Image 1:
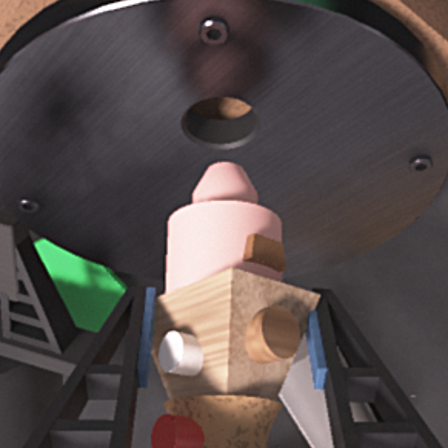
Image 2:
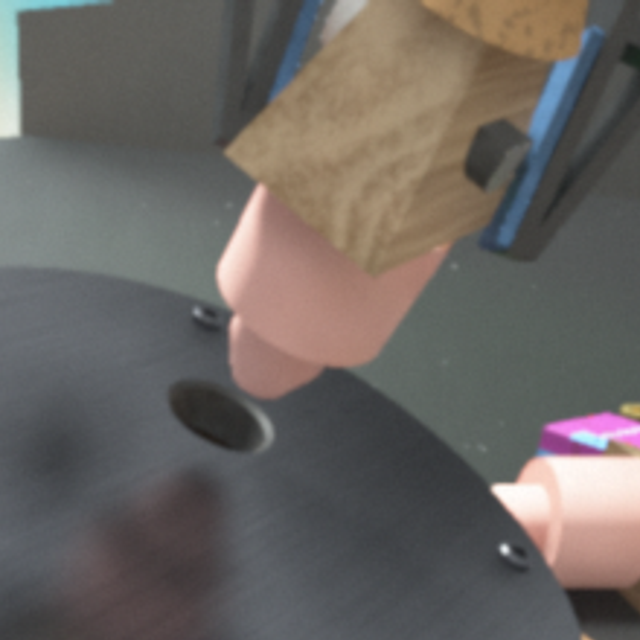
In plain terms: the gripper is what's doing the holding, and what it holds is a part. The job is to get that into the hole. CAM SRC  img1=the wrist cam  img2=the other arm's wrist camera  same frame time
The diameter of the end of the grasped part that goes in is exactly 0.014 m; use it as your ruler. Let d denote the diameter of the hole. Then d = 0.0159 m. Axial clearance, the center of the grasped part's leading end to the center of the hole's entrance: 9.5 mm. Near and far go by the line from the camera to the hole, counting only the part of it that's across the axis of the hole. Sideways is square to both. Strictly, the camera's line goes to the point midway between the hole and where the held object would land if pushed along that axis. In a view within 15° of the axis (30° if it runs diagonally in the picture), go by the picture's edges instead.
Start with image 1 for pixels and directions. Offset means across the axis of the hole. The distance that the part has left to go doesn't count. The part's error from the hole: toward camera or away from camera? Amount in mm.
Away from camera, 4 mm.

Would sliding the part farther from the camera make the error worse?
Yes

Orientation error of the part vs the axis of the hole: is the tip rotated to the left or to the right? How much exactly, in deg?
Right, 0.6°

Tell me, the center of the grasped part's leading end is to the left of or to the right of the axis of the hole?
Right

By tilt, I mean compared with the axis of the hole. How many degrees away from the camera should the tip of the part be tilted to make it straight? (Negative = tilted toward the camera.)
7.1°

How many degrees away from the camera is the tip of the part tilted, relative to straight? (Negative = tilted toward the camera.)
-7.1°
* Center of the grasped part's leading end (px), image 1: (225, 171)
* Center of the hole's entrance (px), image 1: (220, 124)
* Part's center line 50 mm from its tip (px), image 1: (222, 400)
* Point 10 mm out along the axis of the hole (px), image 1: (220, 161)
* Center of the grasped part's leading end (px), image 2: (257, 379)
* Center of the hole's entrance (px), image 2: (220, 414)
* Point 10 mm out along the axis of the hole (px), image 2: (250, 358)
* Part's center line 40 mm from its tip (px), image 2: (420, 101)
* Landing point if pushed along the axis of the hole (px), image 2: (228, 432)
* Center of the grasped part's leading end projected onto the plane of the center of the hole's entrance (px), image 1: (225, 136)

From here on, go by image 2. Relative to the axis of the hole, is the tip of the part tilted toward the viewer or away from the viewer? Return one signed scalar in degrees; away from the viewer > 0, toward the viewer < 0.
7.0
